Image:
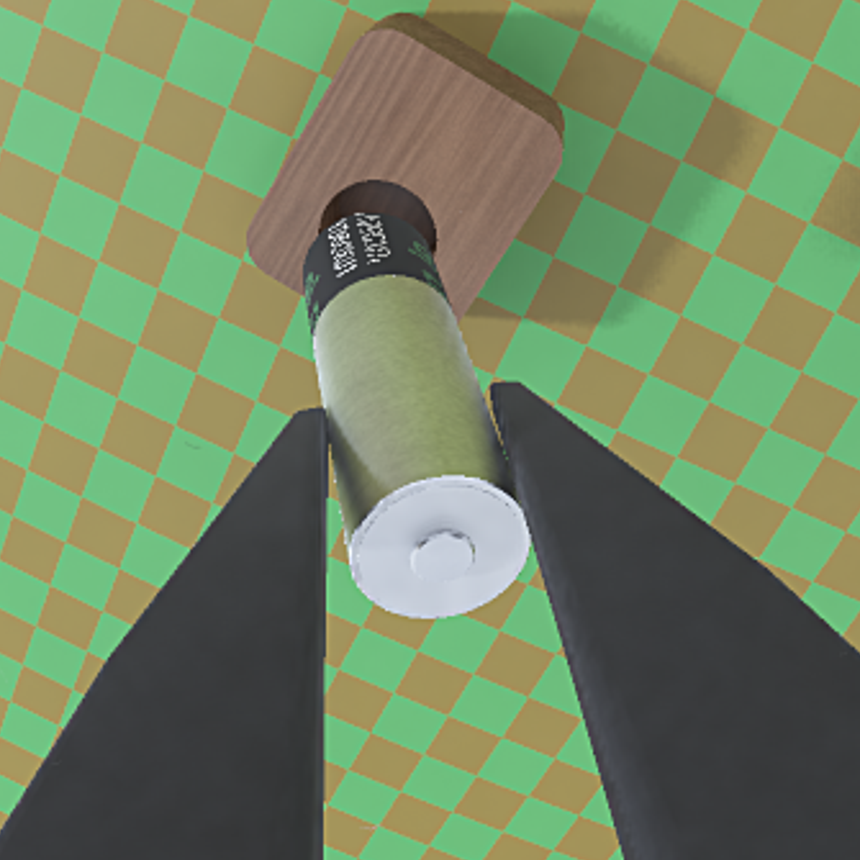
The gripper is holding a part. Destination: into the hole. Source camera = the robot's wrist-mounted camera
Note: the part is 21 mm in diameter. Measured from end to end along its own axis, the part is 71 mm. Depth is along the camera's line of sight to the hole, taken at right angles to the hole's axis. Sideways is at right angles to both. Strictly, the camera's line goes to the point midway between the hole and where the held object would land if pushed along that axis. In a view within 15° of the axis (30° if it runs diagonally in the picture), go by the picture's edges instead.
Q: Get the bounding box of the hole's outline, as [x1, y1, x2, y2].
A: [319, 180, 436, 294]
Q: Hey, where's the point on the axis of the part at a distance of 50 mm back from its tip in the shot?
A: (415, 452)
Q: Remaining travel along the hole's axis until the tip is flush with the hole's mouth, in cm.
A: 3.40 cm
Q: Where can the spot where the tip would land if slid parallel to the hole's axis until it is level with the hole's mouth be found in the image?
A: (397, 212)
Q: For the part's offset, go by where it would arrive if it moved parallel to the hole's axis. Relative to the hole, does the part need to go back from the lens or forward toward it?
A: Back from the lens, 6.3 mm.
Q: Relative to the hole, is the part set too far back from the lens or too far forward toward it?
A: Too far forward toward the lens, 6.3 mm.
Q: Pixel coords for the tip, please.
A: (367, 271)
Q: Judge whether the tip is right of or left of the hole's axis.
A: Right
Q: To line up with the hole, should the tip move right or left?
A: Left
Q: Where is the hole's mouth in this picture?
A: (377, 237)
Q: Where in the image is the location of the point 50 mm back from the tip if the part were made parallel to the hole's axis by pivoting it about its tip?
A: (302, 401)
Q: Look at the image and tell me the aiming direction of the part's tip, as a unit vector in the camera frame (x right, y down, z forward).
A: [-0.12, -0.43, 0.90]
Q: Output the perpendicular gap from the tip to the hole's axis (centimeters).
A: 0.64 cm
